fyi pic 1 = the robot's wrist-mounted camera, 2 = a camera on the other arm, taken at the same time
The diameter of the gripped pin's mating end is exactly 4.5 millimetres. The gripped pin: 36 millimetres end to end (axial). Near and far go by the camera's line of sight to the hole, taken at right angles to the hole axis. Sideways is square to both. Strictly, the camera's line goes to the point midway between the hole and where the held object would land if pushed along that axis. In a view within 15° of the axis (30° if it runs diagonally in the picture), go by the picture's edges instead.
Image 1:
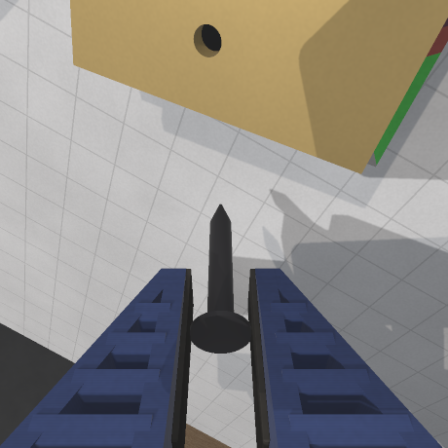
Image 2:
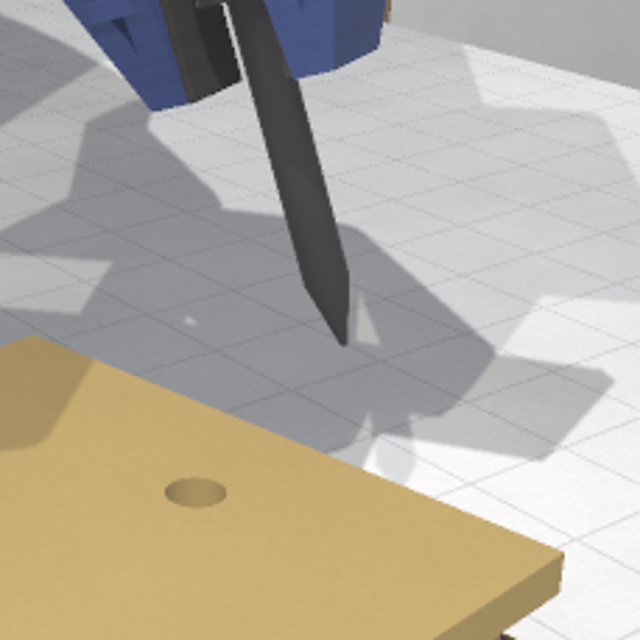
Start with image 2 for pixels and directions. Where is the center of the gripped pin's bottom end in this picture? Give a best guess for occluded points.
(344, 345)
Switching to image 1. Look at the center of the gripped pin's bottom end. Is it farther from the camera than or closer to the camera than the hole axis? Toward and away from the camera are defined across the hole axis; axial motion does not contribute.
farther
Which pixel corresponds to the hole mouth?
(207, 41)
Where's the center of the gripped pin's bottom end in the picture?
(220, 205)
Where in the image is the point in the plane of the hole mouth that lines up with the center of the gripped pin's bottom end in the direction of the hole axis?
(221, 204)
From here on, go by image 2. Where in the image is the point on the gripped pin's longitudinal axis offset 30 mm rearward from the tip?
(262, 43)
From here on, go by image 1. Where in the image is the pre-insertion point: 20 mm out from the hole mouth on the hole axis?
(155, 80)
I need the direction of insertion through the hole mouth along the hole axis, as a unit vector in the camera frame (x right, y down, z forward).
[0.33, -0.64, 0.69]
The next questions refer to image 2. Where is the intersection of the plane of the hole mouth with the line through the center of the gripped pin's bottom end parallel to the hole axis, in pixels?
(344, 348)
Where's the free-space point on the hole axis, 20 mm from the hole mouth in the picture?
(200, 264)
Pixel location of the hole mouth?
(195, 492)
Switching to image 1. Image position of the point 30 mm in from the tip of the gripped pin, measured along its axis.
(220, 307)
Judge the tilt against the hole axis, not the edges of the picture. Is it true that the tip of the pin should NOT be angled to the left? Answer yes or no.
yes
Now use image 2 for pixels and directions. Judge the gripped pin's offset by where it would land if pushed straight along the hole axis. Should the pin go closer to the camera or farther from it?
Closer
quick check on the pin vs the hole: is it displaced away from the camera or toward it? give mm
away from the camera, 30.5 mm
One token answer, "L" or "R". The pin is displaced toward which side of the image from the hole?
R
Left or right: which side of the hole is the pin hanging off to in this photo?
right
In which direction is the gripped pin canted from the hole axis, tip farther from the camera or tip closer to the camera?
closer
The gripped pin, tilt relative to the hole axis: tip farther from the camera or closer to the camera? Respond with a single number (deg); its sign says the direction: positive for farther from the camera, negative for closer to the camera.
-9
